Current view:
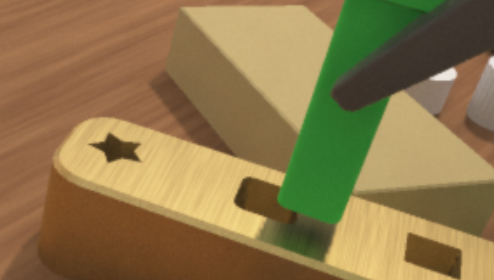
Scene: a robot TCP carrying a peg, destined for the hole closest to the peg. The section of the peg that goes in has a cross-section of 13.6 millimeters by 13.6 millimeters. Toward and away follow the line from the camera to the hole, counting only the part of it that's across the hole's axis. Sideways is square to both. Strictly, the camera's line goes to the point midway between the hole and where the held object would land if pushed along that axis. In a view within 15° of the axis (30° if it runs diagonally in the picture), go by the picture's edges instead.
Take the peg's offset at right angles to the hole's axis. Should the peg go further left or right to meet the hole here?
left

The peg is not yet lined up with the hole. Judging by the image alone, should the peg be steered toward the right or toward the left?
Toward the left

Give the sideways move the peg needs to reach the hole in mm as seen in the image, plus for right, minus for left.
-9 mm

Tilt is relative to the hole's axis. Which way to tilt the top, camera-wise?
Away from the camera.

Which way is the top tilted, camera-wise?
Toward the camera.
